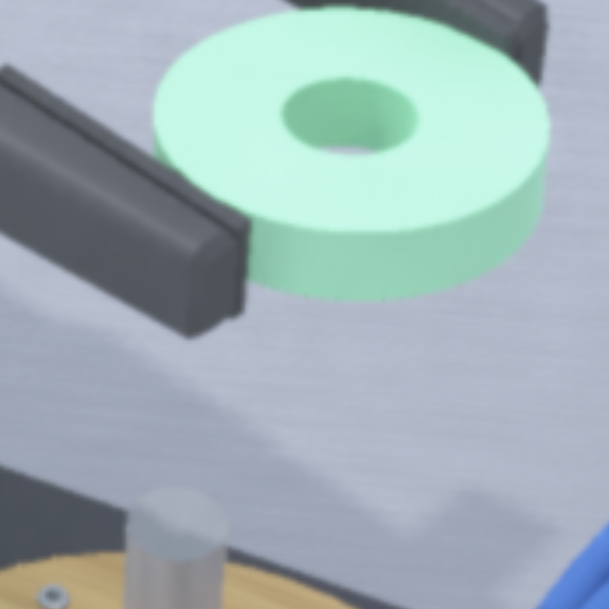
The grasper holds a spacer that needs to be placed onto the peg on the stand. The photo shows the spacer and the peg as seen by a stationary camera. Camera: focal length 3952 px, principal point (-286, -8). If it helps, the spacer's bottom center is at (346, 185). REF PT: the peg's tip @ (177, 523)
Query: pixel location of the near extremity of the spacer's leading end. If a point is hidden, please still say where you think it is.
(339, 302)
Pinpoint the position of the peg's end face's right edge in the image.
(227, 528)
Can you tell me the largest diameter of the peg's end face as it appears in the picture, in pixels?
100
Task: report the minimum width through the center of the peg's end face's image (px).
73
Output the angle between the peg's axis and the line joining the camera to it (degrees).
43
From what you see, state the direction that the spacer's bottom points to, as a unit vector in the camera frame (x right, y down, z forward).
[0.05, 0.84, 0.54]
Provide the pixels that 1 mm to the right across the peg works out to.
8.9
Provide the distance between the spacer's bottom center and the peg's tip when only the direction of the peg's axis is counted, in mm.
46.9
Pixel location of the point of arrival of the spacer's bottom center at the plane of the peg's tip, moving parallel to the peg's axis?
(316, 488)
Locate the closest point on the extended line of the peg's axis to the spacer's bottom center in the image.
(197, 220)
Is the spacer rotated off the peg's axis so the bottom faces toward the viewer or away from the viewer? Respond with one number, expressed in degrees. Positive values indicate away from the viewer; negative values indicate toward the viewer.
-6
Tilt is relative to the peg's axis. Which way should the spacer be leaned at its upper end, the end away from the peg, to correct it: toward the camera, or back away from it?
Toward the camera
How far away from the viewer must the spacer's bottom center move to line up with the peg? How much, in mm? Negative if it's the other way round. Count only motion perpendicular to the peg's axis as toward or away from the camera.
-7.6
